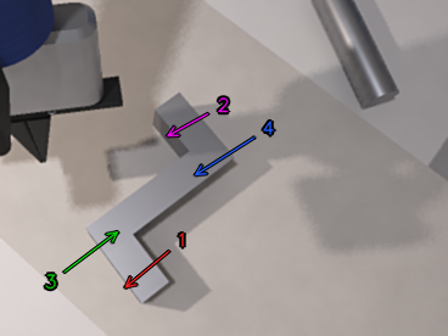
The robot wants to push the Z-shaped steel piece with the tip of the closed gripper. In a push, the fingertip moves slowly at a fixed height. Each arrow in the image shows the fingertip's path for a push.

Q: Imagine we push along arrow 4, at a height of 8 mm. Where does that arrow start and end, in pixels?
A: From (254, 137) to (195, 174)

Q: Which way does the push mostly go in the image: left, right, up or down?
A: left

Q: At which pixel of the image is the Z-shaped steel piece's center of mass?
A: (160, 196)

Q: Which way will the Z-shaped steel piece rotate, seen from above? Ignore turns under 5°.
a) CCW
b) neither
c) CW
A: b
